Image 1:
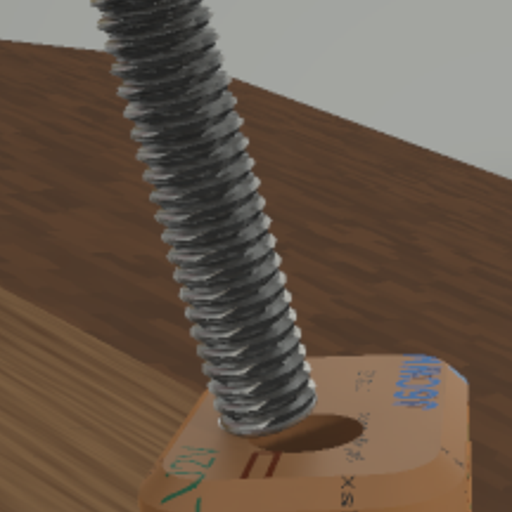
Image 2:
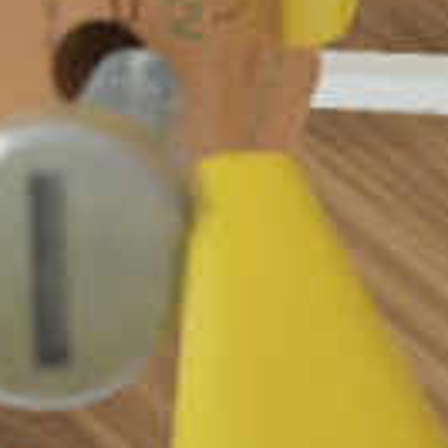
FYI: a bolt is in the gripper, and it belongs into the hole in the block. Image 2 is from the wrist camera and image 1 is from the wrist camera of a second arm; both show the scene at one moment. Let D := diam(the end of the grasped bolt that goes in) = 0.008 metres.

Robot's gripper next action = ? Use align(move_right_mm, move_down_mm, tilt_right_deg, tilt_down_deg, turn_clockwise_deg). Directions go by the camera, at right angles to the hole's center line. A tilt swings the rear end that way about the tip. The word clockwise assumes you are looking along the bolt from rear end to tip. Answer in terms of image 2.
align(-3.1, -1.7, -9, 11, 0)
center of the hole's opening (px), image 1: [306, 432]
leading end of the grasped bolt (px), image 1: [270, 413]
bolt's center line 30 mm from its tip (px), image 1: [162, 43]
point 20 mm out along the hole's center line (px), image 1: [290, 177]
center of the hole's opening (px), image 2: [102, 69]
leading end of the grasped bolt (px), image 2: [135, 95]
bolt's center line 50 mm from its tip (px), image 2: [61, 246]
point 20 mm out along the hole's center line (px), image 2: [34, 164]
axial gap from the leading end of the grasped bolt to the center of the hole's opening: 1.0 mm
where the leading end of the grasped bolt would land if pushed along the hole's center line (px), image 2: [138, 91]
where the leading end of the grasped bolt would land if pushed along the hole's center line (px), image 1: [270, 425]
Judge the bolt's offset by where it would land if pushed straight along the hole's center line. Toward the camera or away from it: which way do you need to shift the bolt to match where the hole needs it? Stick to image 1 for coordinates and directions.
Toward
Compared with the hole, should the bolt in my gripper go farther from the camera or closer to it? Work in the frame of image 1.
It should go closer to the camera.
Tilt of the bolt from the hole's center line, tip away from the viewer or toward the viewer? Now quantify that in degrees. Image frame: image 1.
away, 9 degrees
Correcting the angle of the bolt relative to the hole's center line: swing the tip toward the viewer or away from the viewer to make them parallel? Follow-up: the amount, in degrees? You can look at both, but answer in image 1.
toward, 9 degrees
